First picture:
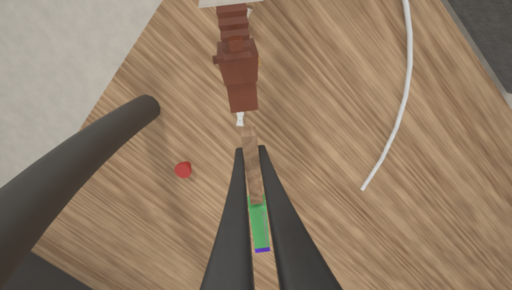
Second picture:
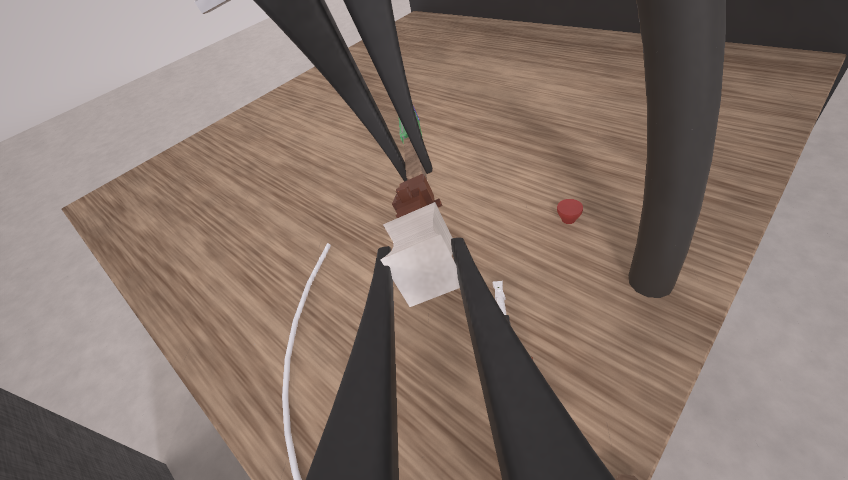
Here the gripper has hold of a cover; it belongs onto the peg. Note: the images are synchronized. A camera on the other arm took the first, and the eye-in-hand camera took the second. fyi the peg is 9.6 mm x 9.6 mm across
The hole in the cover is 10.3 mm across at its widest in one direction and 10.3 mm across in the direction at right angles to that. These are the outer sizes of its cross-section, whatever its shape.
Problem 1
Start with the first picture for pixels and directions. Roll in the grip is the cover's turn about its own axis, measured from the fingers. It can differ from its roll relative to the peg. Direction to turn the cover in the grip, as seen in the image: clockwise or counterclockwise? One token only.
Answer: clockwise
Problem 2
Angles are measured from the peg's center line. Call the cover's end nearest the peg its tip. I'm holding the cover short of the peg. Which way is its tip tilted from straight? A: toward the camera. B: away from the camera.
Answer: B
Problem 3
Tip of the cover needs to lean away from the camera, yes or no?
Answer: No
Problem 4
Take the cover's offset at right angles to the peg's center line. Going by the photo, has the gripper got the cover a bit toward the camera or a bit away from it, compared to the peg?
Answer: A bit toward the camera, 5.2 mm.
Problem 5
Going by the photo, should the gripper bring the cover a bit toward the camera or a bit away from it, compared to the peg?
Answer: A bit away from the camera, 5.2 mm.
